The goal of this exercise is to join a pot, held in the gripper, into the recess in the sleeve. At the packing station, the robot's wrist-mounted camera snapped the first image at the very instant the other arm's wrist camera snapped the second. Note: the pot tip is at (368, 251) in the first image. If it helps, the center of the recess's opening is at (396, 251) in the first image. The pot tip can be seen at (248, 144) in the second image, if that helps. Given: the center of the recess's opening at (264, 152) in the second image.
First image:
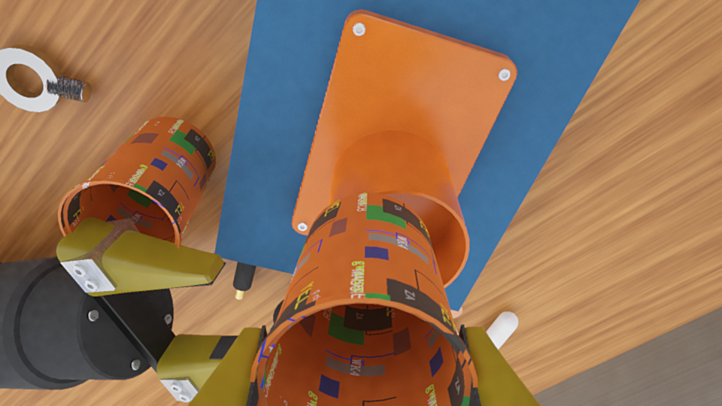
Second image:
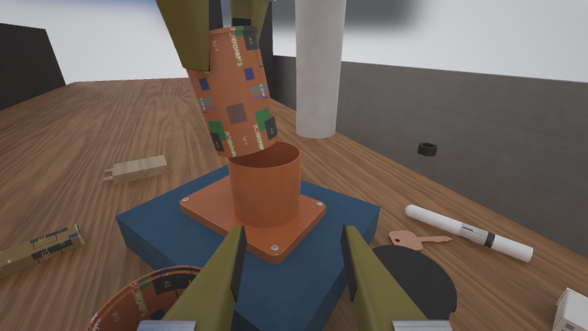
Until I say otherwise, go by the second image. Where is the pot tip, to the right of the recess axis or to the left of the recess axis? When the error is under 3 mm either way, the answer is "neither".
left
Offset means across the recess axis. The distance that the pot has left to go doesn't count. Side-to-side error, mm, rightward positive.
-11.0 mm
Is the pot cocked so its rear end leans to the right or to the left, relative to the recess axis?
left
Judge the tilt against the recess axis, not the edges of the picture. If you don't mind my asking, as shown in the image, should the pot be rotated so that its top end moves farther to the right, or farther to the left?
Its top end should move 11.7° farther to the right.
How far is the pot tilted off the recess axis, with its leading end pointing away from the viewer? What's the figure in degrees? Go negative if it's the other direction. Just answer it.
-4.5
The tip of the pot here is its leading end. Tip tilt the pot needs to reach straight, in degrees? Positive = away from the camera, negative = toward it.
+4.5°
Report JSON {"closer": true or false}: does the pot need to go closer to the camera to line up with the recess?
{"closer": false}
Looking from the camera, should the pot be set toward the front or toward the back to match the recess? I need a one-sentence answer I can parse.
It should be set toward the back.
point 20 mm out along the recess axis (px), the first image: (399, 290)
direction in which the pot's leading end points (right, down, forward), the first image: [0.03, -0.36, 0.93]
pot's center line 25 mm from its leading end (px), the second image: (237, 108)
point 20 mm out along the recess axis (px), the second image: (263, 125)
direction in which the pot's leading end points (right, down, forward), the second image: [0.20, 0.90, 0.38]
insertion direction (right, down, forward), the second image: [-0.01, 0.90, 0.43]
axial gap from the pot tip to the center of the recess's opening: 9.0 mm
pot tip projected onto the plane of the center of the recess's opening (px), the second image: (249, 156)
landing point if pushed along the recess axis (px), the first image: (368, 235)
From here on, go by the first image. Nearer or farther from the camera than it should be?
nearer
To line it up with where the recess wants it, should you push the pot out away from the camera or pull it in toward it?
Push out
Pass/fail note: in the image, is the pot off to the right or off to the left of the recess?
Off to the left
